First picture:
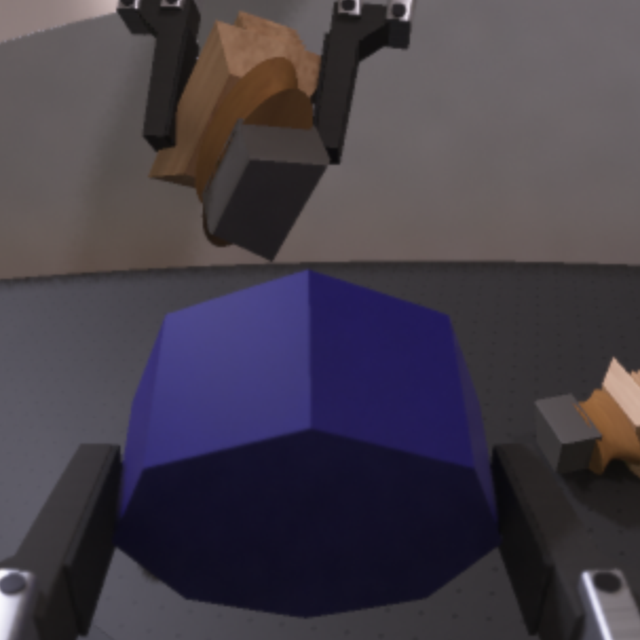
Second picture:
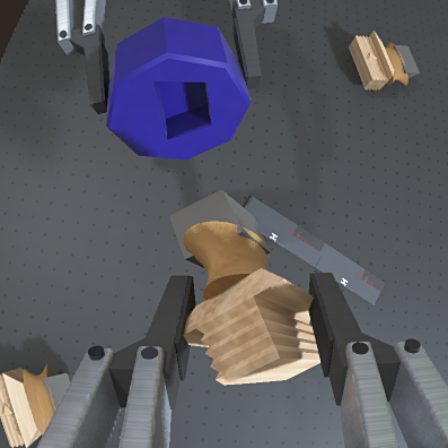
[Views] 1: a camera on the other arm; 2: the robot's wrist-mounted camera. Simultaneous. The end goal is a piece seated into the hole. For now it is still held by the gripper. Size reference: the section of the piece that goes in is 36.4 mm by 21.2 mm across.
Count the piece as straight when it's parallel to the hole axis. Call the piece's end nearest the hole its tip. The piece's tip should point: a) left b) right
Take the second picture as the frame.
b
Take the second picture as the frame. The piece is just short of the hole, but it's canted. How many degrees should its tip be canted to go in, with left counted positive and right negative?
-12°
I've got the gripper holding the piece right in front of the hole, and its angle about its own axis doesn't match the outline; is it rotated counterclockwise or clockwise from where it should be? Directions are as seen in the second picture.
It's rotated 26° counterclockwise from where it should be.
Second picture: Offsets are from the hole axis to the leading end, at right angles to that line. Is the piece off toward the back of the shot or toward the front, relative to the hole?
Toward the back
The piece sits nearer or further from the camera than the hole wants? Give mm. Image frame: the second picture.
Further, 2.2 mm.
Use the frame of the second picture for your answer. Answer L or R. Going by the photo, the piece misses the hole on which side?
R
